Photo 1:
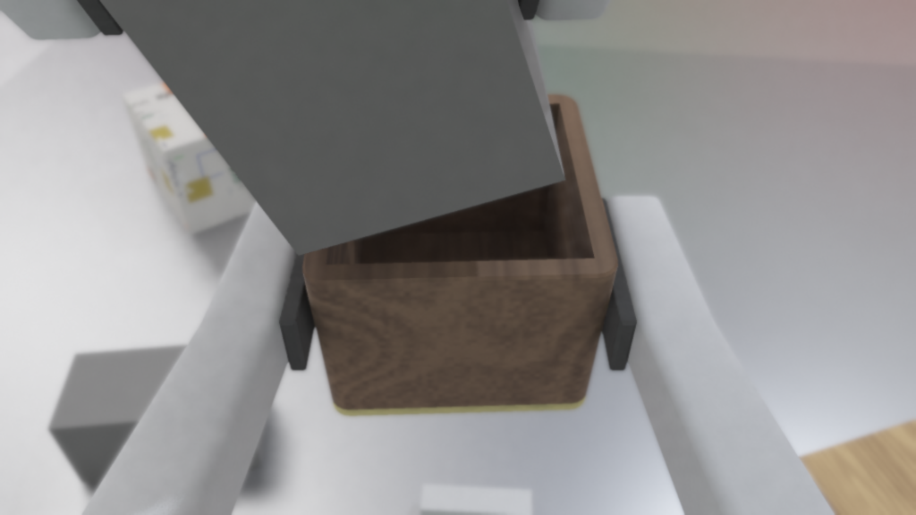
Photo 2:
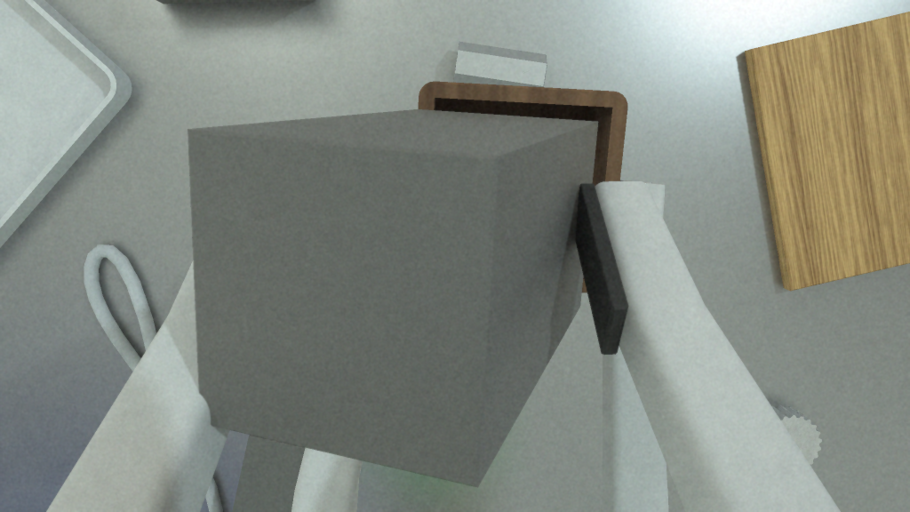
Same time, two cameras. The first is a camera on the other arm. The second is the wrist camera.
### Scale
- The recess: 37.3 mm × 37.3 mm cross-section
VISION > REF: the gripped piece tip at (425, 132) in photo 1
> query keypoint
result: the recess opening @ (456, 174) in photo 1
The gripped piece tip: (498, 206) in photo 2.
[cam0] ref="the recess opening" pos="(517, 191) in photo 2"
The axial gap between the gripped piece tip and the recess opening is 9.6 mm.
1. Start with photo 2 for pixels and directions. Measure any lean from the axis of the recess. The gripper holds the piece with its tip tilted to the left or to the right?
The tip is tilted to the right.

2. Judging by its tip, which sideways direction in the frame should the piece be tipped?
Left

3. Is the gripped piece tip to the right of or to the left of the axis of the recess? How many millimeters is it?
Left, 5 mm

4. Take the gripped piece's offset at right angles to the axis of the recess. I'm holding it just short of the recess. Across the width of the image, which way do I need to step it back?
To the right.

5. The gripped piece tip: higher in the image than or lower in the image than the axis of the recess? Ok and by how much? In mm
Lower, 2 mm

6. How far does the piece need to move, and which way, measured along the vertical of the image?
2 mm toward the top

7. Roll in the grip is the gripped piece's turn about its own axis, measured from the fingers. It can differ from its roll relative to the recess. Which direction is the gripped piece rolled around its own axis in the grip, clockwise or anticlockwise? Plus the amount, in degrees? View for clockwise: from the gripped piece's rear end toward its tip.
Clockwise, 3.6°

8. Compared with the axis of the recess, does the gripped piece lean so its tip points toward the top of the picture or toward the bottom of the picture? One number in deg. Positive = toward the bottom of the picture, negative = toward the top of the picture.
0.0

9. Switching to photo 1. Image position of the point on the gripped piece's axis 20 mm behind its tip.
(367, 13)

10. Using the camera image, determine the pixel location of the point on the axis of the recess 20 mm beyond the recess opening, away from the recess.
(456, 61)

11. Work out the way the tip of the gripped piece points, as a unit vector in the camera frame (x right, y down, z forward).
[0.33, 0.63, 0.71]

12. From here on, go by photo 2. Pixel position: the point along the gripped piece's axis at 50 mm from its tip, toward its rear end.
(402, 263)

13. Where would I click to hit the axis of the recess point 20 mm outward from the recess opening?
(528, 206)

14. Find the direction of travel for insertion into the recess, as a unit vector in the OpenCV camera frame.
[-0.02, -0.23, 0.97]

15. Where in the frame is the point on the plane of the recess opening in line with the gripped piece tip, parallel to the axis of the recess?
(495, 199)

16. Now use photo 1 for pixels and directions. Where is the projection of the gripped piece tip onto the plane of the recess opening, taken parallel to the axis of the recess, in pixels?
(427, 183)

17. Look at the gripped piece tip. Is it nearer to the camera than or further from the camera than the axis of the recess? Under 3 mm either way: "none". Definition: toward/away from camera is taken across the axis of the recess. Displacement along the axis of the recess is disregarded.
none

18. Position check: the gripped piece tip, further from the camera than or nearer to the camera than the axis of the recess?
Nearer
